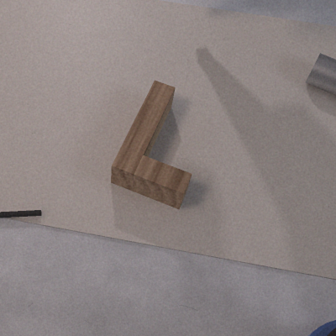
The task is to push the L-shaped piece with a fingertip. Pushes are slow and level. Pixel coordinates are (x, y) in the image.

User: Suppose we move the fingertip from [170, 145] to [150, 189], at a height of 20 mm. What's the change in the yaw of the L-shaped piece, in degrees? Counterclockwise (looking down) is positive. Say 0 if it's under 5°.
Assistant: -16

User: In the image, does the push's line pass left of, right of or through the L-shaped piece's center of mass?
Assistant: Right of it

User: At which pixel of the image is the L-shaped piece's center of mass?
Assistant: [148, 148]

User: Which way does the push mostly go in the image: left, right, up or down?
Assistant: down
